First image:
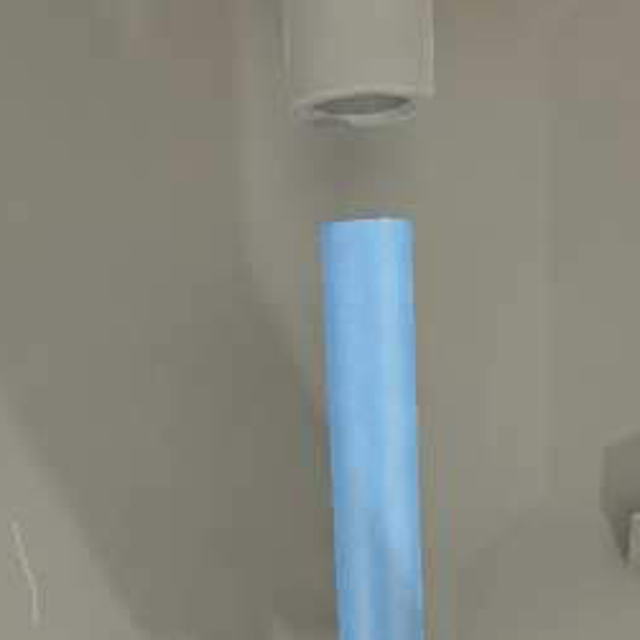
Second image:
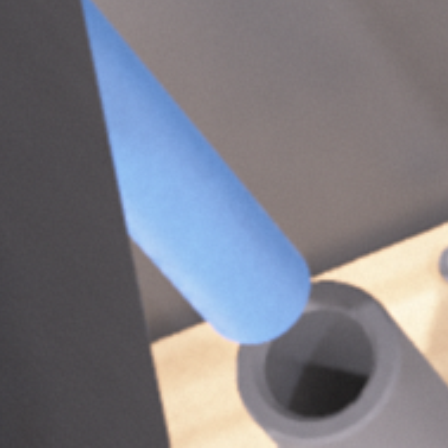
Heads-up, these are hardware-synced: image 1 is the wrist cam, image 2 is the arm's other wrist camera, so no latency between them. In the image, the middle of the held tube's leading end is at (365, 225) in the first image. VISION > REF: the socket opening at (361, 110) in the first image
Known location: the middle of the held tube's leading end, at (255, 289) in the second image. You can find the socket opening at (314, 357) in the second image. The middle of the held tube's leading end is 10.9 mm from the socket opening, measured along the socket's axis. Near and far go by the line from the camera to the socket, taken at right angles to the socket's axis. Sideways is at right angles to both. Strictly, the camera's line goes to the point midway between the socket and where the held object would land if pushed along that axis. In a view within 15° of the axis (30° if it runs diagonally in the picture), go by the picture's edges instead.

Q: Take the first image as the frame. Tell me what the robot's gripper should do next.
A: It's lined up and straight, so push it straight in.

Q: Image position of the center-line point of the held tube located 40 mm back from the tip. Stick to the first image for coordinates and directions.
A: (380, 610)

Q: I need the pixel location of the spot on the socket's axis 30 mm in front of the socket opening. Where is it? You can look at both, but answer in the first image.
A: (372, 417)

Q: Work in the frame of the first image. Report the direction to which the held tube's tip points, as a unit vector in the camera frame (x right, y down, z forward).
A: [-0.05, -0.98, -0.19]

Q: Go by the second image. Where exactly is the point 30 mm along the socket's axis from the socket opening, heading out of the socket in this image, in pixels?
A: (141, 156)

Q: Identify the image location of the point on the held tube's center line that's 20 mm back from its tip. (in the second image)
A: (136, 150)

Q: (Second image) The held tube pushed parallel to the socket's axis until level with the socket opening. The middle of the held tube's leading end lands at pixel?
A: (314, 358)

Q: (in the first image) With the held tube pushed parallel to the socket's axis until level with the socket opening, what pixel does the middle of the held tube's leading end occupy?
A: (361, 110)
